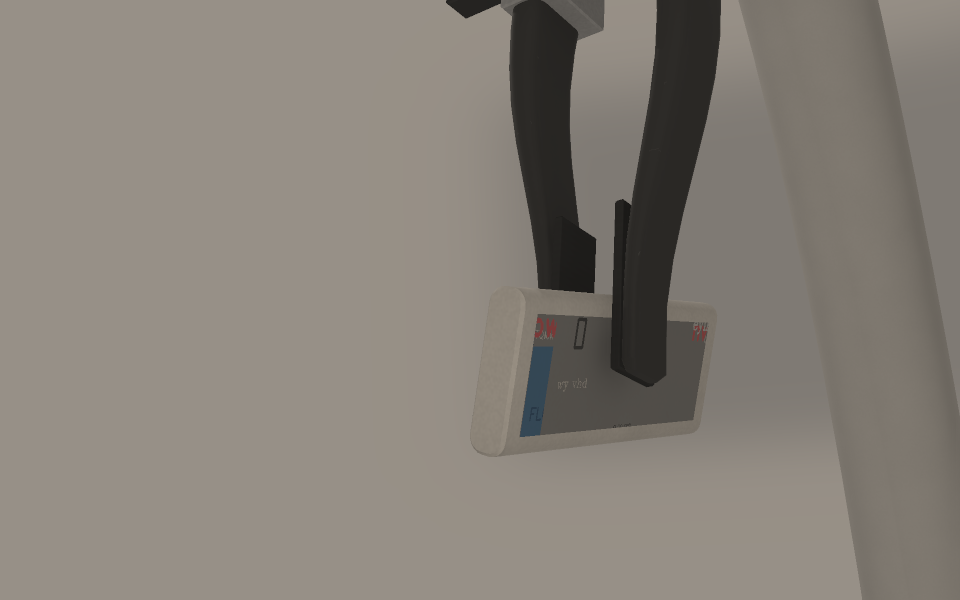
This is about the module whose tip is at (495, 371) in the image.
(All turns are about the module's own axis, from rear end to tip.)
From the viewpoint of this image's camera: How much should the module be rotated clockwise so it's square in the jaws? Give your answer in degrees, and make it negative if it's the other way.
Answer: -19.1

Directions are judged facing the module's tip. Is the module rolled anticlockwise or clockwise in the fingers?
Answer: Clockwise
